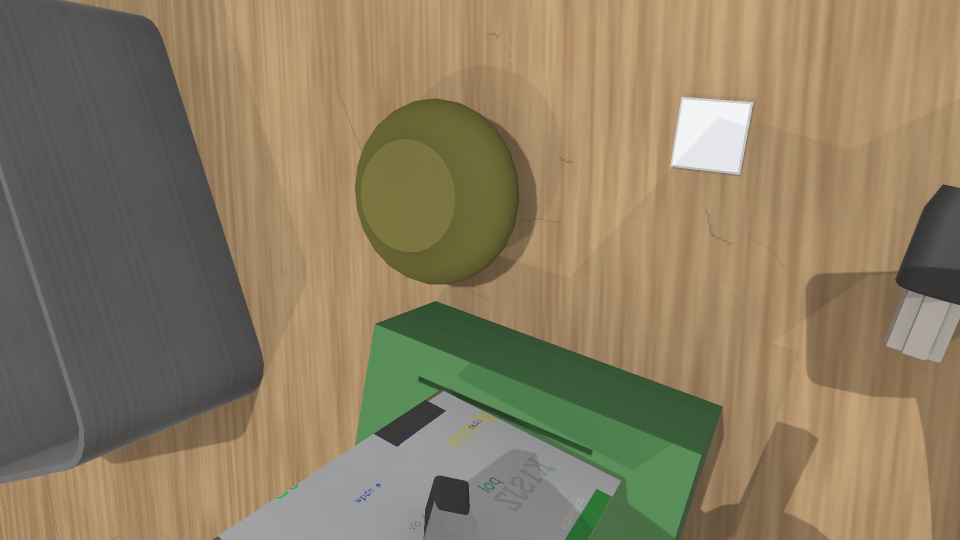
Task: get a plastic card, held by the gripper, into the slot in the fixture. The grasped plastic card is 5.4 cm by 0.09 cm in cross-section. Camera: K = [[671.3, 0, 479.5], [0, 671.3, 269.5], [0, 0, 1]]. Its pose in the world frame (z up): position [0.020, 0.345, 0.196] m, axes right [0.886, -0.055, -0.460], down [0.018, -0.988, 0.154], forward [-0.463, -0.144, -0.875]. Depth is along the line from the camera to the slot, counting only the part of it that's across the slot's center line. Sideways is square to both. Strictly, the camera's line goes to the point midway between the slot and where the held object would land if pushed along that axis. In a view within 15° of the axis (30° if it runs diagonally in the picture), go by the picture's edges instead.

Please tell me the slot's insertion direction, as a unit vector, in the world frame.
[0.00, 0.00, -1.00]
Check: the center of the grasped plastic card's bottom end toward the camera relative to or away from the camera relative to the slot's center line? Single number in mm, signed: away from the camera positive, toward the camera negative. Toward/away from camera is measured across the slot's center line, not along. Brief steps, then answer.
Leading end at (526, 433), slot at (499, 414)
Gap along the axis ≈ 4.6 mm
Pushed straight in, it lands at (532, 427)
Its miss has a component of 17.1 px toward the camera
Scale that way ≈ 3.07 px/mm
Offset = 17.1 / 3.07 = 5.6 mm
Answer: -5.6
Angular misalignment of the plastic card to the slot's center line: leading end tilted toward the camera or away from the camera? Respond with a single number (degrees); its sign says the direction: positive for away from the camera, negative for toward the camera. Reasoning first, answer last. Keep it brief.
If it were straight, the plastic card would be seen about 33° from end-on
It's seen about 32° from end-on
Its back end leans 33 - 32 = 1° toward the camera, so its leading end points away from the camera
Answer: 1
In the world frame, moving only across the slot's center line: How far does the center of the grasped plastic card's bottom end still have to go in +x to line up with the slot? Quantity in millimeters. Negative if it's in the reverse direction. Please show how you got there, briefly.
Move down in the image ≈ -8.5 mm, along [0.67, -0.74, 0.00]
Move away from the camera ≈ 5.6 mm, along [-0.74, -0.67, 0.00]
x: -8.5 × 0.67 + 5.6 × -0.74 = -9.8 mm
Answer: -9.8
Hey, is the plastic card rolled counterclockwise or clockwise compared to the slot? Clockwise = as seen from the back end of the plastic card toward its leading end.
Clockwise
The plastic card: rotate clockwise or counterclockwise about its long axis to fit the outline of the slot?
Counterclockwise
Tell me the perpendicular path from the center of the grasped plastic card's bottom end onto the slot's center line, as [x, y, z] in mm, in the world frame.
[-9.9, 2.6, 0.0]
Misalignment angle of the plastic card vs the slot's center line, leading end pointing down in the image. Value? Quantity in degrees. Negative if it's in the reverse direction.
-1
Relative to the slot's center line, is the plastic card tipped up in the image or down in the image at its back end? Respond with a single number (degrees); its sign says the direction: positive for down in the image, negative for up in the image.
1
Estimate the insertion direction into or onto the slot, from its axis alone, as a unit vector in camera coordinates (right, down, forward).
[0.46, -0.15, 0.87]
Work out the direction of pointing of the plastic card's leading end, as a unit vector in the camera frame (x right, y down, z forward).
[0.44, -0.16, 0.89]
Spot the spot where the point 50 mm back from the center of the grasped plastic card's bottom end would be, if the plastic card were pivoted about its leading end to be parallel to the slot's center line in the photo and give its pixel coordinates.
(426, 525)
